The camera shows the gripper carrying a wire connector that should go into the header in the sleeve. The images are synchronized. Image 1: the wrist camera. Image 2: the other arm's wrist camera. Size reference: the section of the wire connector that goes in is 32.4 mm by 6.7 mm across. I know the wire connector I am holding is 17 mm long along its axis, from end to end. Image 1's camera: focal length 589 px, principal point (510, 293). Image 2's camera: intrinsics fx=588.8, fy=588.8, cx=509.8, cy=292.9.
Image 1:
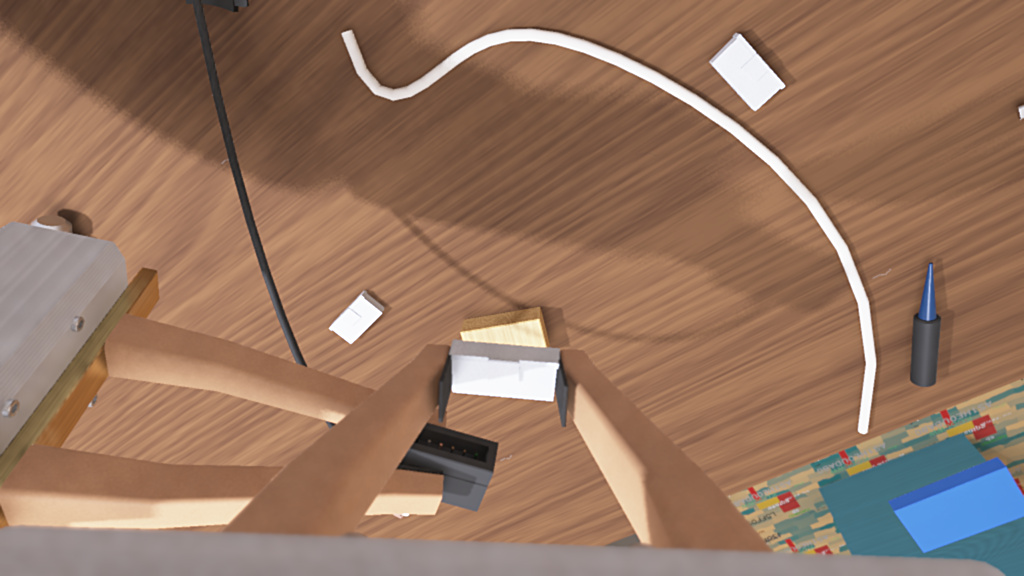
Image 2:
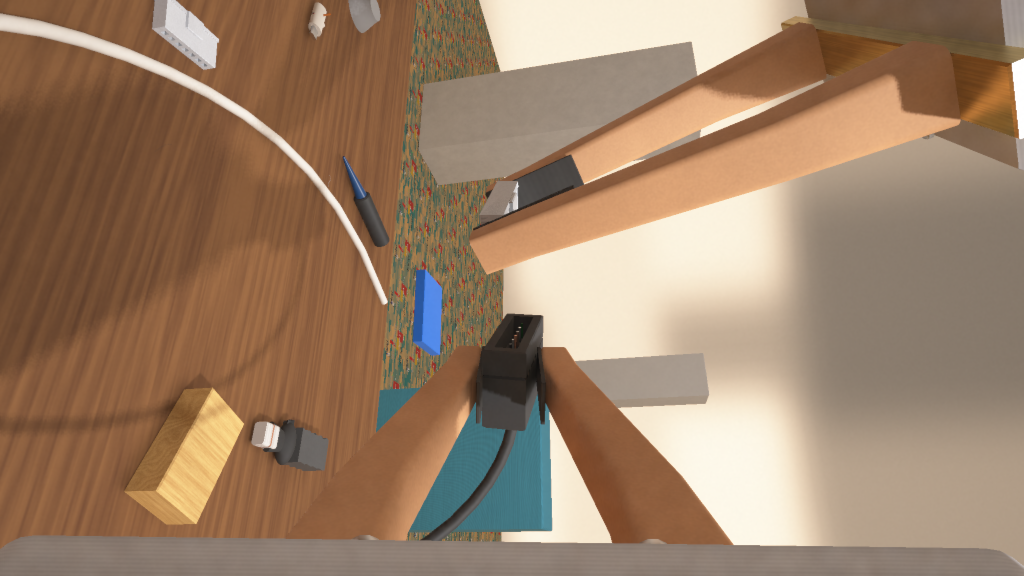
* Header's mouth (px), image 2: (515, 330)
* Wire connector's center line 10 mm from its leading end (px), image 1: (504, 367)
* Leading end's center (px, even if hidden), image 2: (502, 244)

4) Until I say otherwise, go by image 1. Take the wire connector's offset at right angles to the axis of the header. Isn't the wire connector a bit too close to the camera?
No

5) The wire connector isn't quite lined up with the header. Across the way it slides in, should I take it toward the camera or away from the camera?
toward
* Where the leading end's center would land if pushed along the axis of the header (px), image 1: (485, 437)
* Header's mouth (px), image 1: (442, 441)
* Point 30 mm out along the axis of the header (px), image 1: (460, 382)

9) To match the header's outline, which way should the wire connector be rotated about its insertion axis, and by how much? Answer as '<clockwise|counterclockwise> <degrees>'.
clockwise 2
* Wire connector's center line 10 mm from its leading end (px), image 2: (501, 216)
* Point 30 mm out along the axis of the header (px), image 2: (516, 237)

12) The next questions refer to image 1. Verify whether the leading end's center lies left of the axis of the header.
No

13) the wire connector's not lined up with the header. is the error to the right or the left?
to the right
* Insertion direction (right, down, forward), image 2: [-0.01, 0.97, 0.25]

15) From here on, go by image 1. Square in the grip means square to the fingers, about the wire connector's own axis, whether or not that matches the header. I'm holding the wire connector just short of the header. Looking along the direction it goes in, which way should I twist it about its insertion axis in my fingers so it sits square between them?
Counterclockwise

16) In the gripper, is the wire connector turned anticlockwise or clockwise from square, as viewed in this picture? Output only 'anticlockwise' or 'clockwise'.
clockwise
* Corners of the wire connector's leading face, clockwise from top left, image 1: (456, 378), (553, 386), (552, 401), (452, 392)
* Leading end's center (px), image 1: (503, 389)

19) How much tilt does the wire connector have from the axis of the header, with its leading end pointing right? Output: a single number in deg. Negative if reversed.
13

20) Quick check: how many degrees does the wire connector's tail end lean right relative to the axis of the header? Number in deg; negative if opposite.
-13
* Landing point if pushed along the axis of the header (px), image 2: (502, 317)

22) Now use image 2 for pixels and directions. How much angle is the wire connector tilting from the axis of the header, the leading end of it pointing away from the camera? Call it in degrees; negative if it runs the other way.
13
